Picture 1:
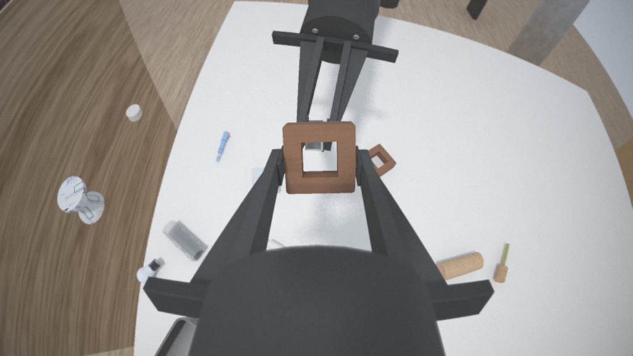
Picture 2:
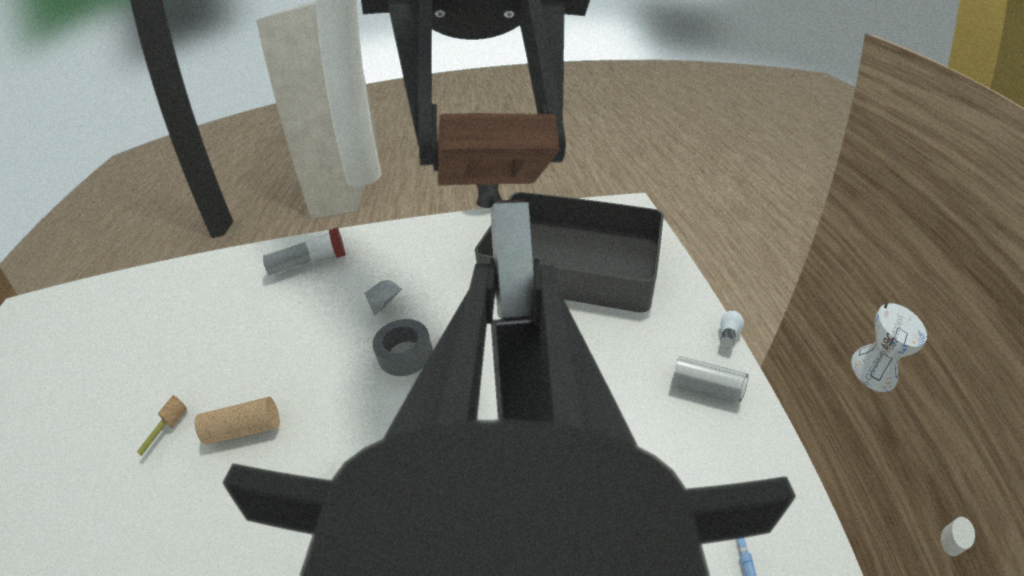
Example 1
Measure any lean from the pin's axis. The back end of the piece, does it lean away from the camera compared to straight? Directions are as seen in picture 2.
Yes

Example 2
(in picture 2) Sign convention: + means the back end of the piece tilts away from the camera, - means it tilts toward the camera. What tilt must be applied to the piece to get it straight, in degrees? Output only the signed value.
-4

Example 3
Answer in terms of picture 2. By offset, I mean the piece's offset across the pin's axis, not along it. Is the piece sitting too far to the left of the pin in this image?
Yes

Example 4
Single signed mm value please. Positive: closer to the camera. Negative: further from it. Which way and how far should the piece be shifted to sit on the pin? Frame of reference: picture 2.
5.1

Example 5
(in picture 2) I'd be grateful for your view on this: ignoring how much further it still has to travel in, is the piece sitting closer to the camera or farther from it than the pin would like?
farther

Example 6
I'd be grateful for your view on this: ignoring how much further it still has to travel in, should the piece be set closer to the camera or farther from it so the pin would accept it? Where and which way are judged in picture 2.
closer
